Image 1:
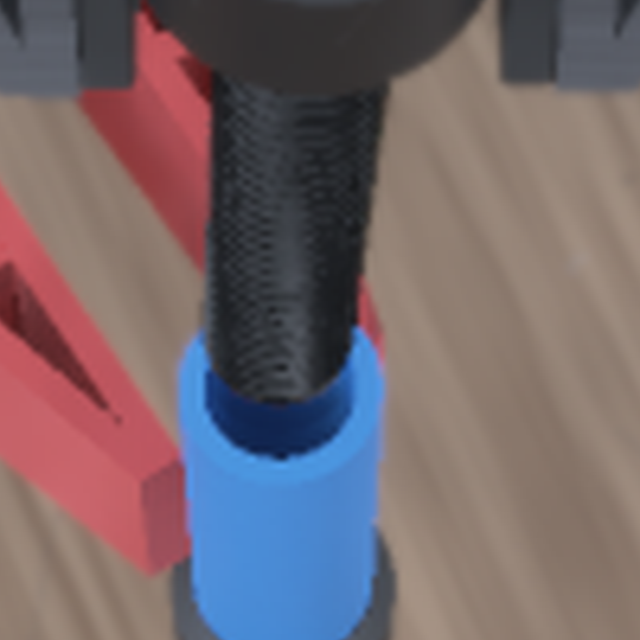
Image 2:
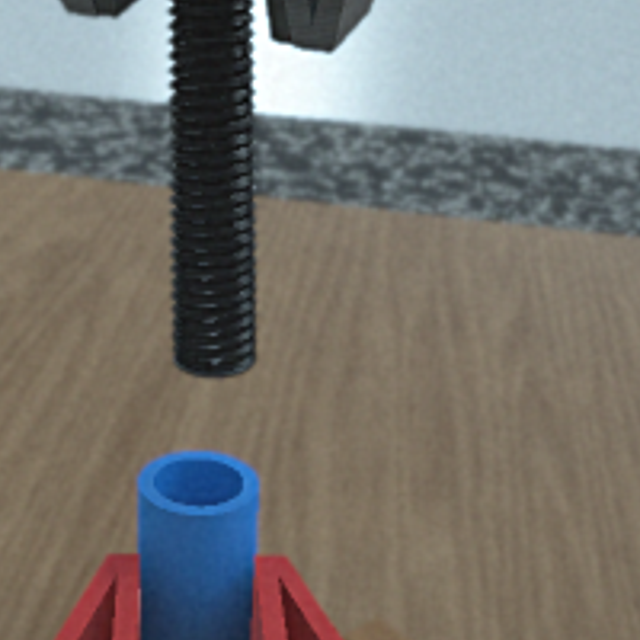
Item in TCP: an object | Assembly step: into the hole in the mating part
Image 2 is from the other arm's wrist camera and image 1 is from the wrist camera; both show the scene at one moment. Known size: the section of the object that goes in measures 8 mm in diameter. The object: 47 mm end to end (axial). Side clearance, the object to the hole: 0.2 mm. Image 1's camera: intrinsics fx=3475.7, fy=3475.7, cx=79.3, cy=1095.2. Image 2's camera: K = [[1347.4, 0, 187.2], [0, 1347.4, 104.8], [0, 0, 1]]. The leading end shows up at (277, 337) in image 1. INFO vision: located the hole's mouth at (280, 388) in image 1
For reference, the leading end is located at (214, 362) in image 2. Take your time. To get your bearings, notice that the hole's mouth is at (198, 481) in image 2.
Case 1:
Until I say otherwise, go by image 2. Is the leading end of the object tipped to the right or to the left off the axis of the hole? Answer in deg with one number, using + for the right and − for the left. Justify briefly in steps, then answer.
Leading end at (214, 362)
30 mm back along its center line: (211, 38)
If it were straight, that would be at (224, 40)
The difference has a component of 12.6 px to the left
At about 11.67 px/mm, that's 12.6 / 11.67 = 1.1 mm
Its rear end leans asin(1.1 / 30) = 2° that way, so its leading end points to the right
=> 2
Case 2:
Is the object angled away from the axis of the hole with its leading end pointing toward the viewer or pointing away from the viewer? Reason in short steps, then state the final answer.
Leading end at (214, 362)
30 mm back along its center line: (211, 38)
If it were straight, that would be at (224, 40)
The difference has a component of 2.0 px away from the viewer
At about 2.47 px/mm, that's 2.0 / 2.47 = 0.8 mm
Its rear end leans asin(0.8 / 30) = 2° that way, so its leading end points toward the viewer
=> toward
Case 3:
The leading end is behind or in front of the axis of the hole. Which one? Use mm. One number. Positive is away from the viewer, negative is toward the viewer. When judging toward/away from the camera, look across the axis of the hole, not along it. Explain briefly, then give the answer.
Image 2: leading end at (214, 362), hole at (198, 481)
Image 1: leading end at (277, 337), hole at (280, 388)
Let g be the gap along the axis, d the offset away from image 2's camera, and s the offset to the right in image 2
s ≈ 1.2 mm
In image 2 it looks 10.5 mm out along the axis: 0.86 g + 0.51 d = 10.5
In image 1 it looks 2.6 mm out along the axis: 0.41 g - 0.79 d - 0.46 s = 2.6
Solving: g = 11.1 mm, d = 1.8 mm
=> 1.8
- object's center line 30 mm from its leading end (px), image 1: (304, 37)
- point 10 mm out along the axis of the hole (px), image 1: (278, 307)
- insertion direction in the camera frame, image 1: [0.06, 0.22, 0.97]
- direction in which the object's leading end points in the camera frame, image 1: [0.02, 0.22, 0.98]
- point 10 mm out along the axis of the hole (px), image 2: (201, 382)
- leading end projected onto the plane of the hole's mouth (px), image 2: (211, 471)
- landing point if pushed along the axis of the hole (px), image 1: (279, 425)
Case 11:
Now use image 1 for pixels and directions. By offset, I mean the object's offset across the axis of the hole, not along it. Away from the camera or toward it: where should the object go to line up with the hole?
Away from it
